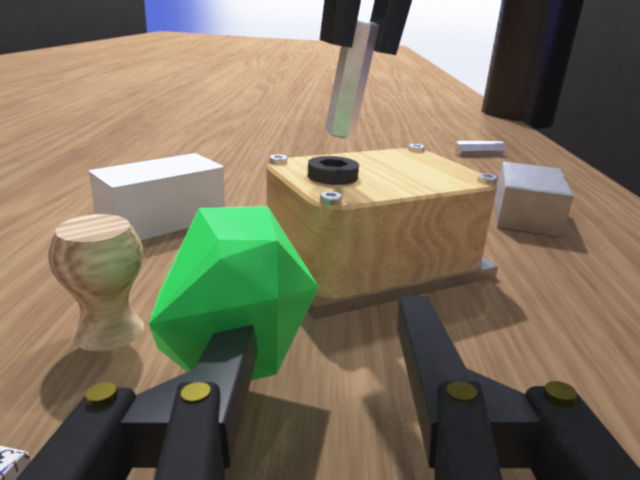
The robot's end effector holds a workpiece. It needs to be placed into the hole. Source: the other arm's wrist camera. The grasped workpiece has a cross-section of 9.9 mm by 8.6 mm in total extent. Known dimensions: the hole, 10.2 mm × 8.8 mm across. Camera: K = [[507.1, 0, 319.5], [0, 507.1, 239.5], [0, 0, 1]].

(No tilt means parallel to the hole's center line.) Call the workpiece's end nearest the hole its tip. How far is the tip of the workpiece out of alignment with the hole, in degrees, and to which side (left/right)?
8 degrees, left
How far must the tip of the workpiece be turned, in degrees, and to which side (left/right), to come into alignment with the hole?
8 degrees, right
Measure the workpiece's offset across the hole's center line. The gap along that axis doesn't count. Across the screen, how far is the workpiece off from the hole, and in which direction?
1 mm to the right
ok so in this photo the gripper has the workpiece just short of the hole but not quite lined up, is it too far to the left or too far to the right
too far to the right
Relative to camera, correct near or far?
Far
